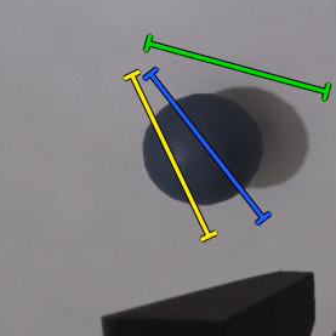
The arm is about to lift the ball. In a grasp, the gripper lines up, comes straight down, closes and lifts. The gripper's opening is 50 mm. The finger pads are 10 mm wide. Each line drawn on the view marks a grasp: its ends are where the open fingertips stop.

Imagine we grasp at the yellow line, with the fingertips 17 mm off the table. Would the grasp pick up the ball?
Yes.
